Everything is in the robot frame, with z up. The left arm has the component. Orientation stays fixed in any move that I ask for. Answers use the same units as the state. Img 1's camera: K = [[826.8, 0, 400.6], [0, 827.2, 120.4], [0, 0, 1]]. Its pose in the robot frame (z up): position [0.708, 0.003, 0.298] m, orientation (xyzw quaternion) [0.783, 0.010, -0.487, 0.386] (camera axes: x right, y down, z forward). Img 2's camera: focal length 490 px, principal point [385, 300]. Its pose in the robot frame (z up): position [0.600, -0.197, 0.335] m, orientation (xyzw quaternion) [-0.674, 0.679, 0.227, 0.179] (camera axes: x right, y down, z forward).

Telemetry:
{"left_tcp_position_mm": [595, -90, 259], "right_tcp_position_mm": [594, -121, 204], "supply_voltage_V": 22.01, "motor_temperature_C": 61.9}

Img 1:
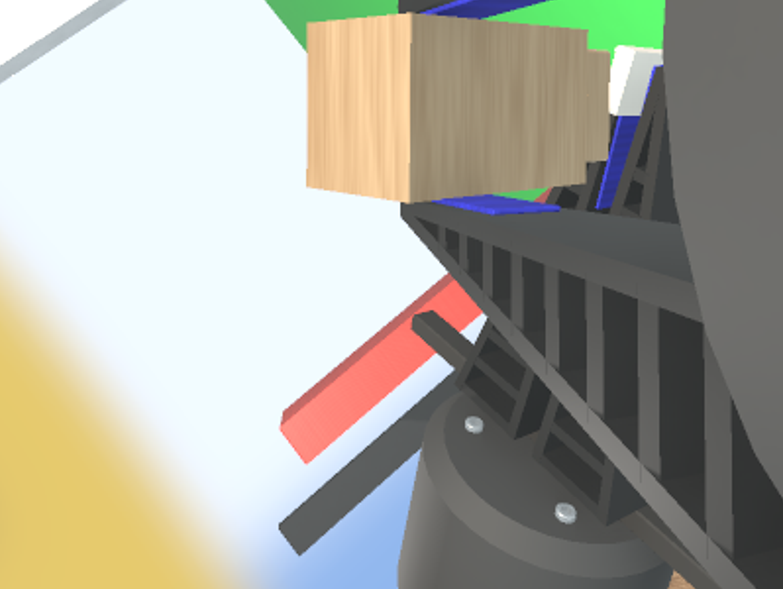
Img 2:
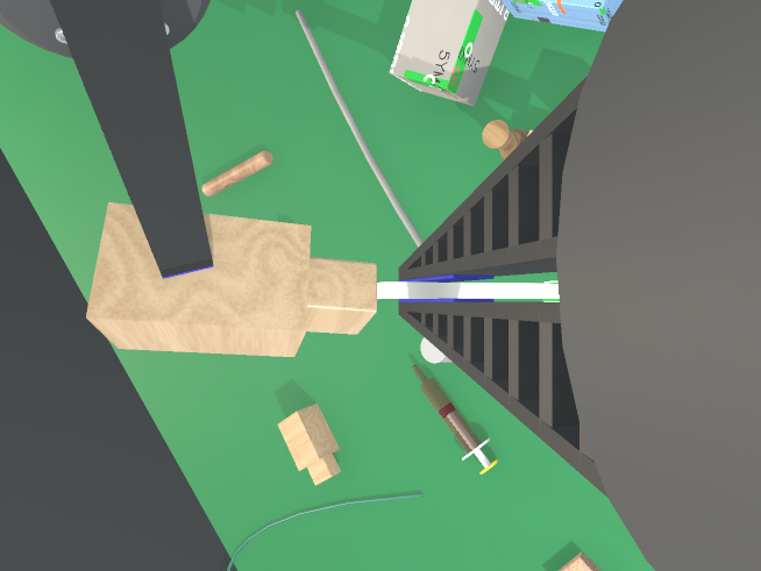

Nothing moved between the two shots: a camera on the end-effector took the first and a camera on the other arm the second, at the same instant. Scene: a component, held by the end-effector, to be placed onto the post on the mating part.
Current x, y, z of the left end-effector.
[595, -90, 259]
